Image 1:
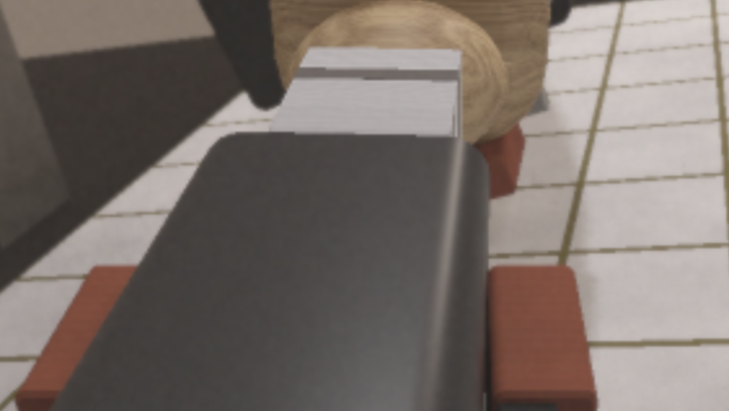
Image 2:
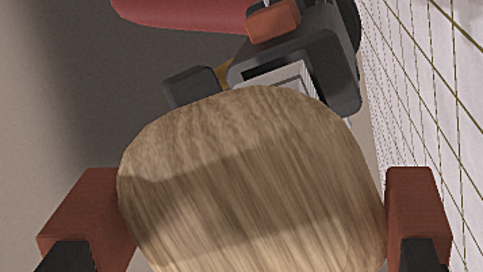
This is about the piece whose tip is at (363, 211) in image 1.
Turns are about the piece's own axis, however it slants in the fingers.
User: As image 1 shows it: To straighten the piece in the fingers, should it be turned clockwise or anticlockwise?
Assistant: anticlockwise

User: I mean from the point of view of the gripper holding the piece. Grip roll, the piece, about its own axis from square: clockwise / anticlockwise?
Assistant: anticlockwise

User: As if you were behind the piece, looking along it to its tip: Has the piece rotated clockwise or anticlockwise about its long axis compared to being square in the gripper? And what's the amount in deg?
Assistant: anticlockwise, 21 degrees
